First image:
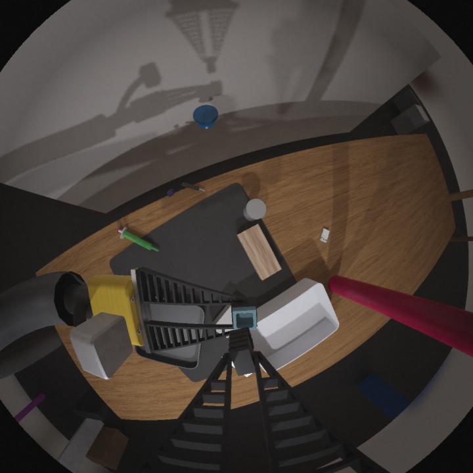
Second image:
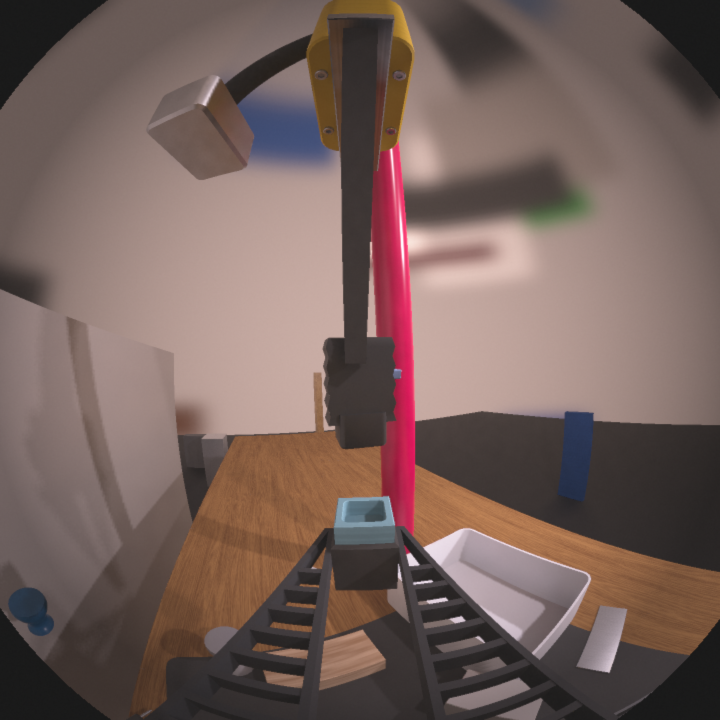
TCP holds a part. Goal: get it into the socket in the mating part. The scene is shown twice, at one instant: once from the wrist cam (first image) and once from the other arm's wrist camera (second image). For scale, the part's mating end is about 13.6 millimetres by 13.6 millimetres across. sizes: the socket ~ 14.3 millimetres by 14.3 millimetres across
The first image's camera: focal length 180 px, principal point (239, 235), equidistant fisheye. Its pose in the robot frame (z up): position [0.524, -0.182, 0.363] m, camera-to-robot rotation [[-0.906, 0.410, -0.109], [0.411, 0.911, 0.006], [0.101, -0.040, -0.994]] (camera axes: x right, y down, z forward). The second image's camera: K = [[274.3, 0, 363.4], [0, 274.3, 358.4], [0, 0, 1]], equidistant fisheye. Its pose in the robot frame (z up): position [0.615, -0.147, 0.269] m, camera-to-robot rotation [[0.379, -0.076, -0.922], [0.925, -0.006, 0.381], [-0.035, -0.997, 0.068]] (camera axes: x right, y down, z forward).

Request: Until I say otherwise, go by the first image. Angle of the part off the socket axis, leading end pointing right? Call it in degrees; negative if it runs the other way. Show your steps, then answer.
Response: Leading end at (241, 336)
30 mm back along its center line: (243, 362)
If it were straight, that would be at (242, 362)
The difference has a component of 0.3 px right
At about 1.85 px/mm, that's 0.3 / 1.85 = 0.2 mm
Its back end leans asin(0.2 / 30) = 0° that way
Final answer: 0
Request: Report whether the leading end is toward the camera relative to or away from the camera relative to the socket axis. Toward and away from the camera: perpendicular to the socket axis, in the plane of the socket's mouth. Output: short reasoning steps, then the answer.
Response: The first image: leading end at (241, 336), socket at (244, 320)
The second image: leading end at (359, 441), socket at (363, 510)
Let g be the gap along the axis, d the offset away from the first image's camera, and s the offset to the right in the first image
s ≈ -3.5 mm
In the first image it looks 11.2 mm out along the axis: 0.43 g + 0.9 d + 0.02 s = 11.2
In the second image it looks 21.1 mm out along the axis: 0.84 g + 0.01 d + 0.54 s = 21.1
Solving: g = 27.4 mm, d = -0.6 mm
Final answer: Toward
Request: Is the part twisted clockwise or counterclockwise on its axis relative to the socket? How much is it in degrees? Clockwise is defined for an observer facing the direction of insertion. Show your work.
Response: Across its leading end, its midline runs from (232, 338) to (250, 334)
Matched to the socket, that would run from (232, 336) to (250, 335)
So it's rolled about 12° counterclockwise
Final answer: Counterclockwise, 12°
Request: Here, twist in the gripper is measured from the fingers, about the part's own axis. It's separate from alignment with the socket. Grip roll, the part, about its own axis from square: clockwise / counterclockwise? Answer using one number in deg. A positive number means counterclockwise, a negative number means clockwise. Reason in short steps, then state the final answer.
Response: Across its leading end, its midline runs from (232, 338) to (250, 334)
Square in the fingers, that would run from (232, 336) to (250, 335)
So it's rolled about 12° counterclockwise
Final answer: 12
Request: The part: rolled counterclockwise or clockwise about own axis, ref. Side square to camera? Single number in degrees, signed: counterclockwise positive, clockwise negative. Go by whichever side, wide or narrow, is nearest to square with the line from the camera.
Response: 12
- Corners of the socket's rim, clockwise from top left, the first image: (235, 313), (253, 312), (253, 327), (236, 328)
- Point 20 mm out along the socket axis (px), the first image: (246, 331)
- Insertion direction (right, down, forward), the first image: [-0.01, 0.03, 1.00]
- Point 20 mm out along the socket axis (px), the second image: (362, 458)
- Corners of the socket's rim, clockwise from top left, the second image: (344, 500), (382, 499), (386, 520), (342, 521)
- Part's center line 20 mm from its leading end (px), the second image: (358, 375)
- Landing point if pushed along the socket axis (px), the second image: (362, 515)
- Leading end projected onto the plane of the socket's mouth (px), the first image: (240, 320)
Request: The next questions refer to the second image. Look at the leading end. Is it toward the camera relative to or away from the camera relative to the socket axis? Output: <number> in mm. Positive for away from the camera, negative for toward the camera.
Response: -3.5
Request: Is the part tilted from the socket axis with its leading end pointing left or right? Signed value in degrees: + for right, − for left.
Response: 0
